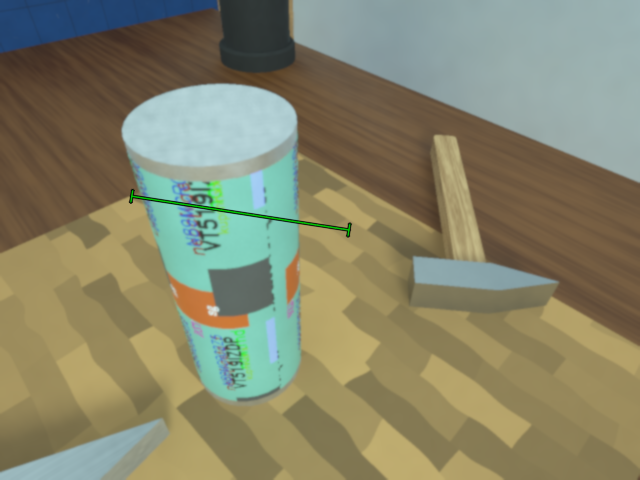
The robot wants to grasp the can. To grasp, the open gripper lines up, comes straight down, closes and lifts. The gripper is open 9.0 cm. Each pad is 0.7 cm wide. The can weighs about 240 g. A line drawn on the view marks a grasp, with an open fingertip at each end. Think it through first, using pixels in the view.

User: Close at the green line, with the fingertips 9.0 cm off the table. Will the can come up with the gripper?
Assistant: Open fingertips: [131, 196] and [348, 230]
Way in: clear.
The fingers overlap it by 4.4 cm from their tips.
Width at the pads: 5.1 cm
Once gripped, the pads press on it about 15° from head-on.
Weight: about 240 g
Center of mass: [235, 268], 0.9 cm horizontally from the middle of where it's gripped
The pads can hold that.
Answer: Yes
